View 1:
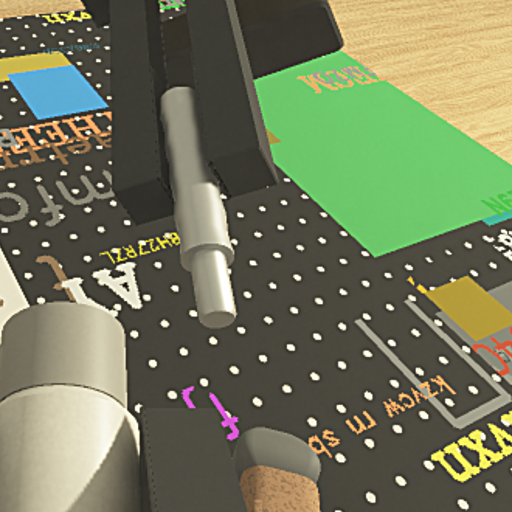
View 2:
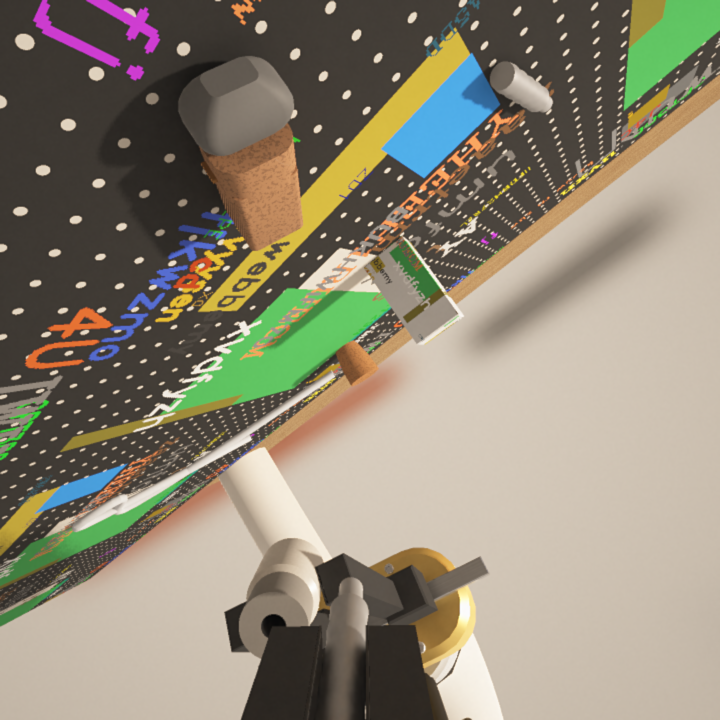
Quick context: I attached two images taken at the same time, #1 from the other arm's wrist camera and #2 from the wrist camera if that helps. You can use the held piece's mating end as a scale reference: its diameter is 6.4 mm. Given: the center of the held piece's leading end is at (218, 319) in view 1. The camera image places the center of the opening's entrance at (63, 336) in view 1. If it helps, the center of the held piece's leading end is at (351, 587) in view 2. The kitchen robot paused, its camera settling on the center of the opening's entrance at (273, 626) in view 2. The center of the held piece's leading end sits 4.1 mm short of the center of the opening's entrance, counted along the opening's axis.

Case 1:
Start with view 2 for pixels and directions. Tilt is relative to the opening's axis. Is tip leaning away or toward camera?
toward
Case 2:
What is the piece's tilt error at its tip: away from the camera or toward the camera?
The tip is off by 2.7° toward the camera.
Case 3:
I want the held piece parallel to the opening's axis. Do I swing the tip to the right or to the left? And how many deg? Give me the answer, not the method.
left, 0.3°
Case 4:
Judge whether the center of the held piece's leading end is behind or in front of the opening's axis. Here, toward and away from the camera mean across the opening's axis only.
in front
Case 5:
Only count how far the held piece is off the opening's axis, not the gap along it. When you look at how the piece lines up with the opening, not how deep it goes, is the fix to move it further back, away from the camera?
Yes
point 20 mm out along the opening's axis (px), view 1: (67, 231)
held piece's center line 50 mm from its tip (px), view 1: (180, 101)
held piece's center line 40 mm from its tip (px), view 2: (341, 703)
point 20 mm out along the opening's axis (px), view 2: (257, 675)
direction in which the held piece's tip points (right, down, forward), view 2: [0.02, -0.06, 1.00]
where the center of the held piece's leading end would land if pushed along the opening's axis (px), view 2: (351, 580)
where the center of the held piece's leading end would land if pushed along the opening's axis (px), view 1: (221, 343)
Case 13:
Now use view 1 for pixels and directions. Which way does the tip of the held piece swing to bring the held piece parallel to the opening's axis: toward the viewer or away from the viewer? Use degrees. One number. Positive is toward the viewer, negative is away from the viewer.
2.1
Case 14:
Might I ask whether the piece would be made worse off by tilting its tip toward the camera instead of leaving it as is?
No
